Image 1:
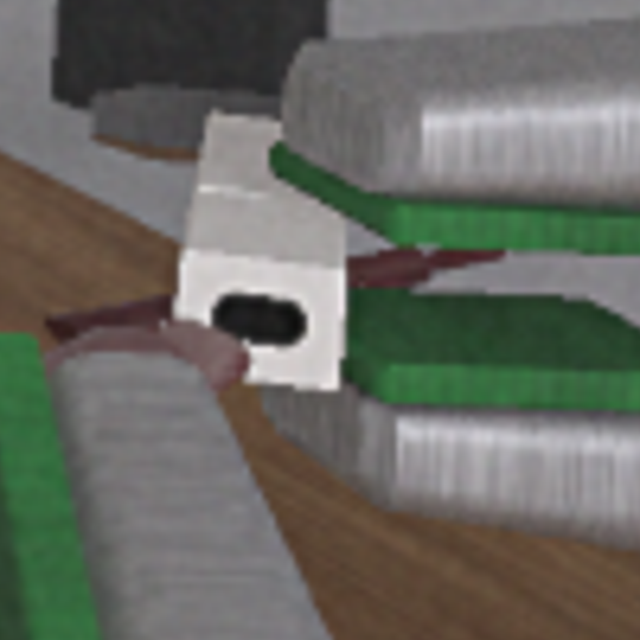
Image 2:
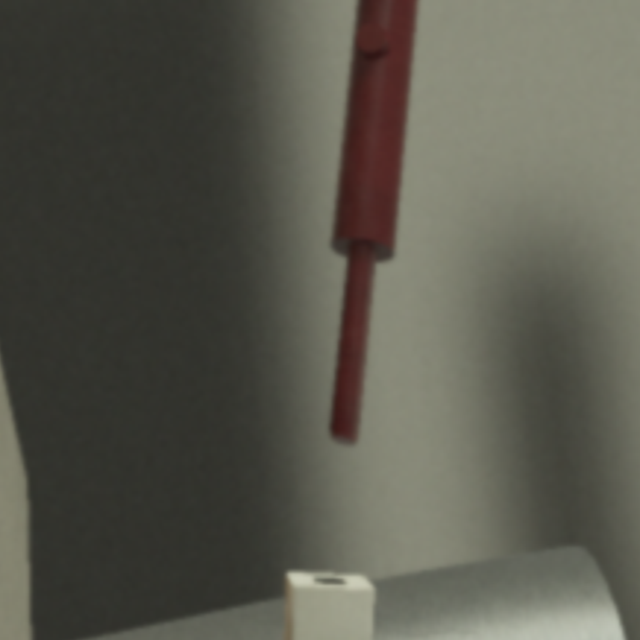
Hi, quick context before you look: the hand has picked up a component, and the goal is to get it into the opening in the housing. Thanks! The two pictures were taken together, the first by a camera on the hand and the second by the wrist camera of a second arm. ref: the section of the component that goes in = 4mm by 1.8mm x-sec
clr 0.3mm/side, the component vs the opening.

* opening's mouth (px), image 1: (259, 319)
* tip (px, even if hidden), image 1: (212, 346)
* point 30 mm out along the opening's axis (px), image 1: (246, 486)
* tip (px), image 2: (343, 441)
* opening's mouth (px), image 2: (329, 580)
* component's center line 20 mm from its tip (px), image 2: (369, 180)
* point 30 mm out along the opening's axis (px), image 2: (351, 160)
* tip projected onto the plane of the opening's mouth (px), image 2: (336, 578)
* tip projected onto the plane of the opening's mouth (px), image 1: (218, 300)

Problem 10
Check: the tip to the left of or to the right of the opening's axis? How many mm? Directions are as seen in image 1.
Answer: 1.9 mm left

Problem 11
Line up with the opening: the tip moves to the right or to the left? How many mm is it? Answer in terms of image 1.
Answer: 1.9 mm right

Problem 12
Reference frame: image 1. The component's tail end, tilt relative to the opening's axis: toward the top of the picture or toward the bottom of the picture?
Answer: up

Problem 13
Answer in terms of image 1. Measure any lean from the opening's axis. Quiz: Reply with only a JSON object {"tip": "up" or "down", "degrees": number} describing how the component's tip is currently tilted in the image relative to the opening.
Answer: {"tip": "down", "degrees": 5}

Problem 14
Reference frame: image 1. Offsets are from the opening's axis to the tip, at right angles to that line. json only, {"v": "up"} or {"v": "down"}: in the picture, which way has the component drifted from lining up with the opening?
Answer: {"v": "up"}

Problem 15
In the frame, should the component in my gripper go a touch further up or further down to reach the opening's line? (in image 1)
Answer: down

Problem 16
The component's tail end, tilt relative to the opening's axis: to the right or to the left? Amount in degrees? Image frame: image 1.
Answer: 10° left

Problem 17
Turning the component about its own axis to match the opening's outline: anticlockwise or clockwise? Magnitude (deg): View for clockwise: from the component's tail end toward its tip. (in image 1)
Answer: 17° anticlockwise

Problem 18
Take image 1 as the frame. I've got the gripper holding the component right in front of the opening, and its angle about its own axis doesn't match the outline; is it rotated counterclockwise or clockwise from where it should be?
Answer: It's rotated 17° clockwise from where it should be.
